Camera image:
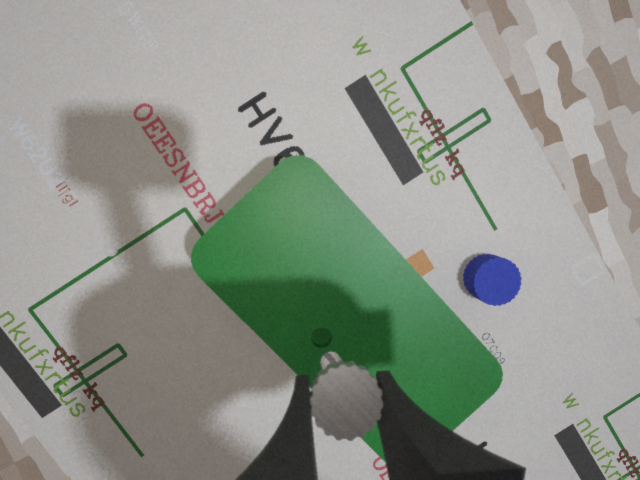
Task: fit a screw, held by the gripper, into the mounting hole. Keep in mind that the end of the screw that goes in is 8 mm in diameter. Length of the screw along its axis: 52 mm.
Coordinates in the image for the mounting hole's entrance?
(321, 337)

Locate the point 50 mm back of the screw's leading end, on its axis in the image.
(345, 399)

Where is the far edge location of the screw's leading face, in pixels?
(332, 371)

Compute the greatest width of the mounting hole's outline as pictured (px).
21 px

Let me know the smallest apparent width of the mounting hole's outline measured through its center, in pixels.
20 px

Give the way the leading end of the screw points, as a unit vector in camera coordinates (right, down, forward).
[-0.05, 0.09, 0.99]

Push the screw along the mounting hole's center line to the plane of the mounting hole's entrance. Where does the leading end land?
(326, 340)

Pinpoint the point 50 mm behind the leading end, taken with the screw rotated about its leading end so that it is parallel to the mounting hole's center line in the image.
(346, 437)

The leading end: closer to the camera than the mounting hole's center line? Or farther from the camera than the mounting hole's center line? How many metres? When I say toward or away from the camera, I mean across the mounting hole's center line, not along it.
Farther, 0.0017 m

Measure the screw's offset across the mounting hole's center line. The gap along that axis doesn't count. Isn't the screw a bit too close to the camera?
No

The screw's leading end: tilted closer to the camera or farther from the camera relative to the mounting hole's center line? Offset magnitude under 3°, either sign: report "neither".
Farther
